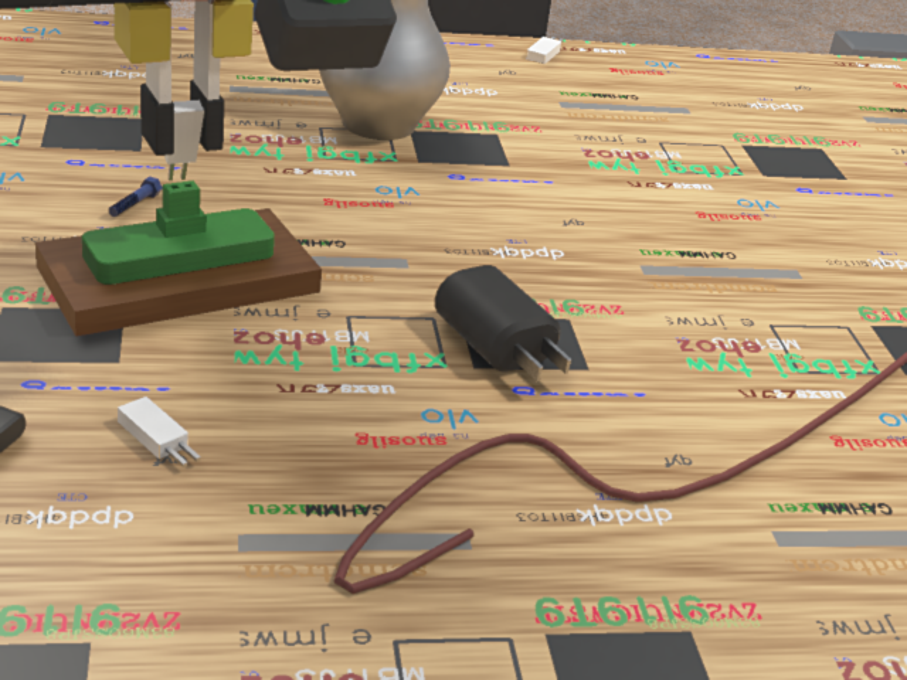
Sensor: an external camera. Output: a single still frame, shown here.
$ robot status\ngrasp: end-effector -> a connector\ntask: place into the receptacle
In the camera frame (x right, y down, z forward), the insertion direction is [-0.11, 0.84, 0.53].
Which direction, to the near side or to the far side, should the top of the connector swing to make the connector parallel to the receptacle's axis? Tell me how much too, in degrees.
far side, 15°
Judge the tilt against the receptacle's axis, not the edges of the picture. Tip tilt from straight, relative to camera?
15° away from the camera.
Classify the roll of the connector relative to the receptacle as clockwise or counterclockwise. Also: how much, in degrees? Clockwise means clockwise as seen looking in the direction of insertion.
Can't tell exactly from this view: somewhere between 34° clockwise and 4° counterclockwise. A closer look or another angle would help.
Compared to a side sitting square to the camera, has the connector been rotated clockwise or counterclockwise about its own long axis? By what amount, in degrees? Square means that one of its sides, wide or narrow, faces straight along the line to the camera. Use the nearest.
Unclear from this view: probably between 3° clockwise and 35° counterclockwise. A closer look or another angle would help.
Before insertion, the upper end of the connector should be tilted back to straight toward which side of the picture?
Left
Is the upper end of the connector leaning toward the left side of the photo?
No
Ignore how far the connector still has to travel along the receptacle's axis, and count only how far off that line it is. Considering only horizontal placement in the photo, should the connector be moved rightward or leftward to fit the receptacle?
It should be moved rightward.
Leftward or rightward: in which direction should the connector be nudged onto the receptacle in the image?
Rightward
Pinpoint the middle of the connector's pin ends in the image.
[176, 178]
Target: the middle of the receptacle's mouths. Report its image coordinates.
[181, 185]
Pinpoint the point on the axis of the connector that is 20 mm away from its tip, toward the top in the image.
[182, 138]
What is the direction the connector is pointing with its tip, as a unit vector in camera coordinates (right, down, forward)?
[-0.24, 0.67, 0.70]
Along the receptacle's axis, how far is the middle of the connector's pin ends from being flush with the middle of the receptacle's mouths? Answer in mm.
3.3 mm
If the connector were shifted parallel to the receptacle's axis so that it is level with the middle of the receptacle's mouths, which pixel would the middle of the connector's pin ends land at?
[176, 186]
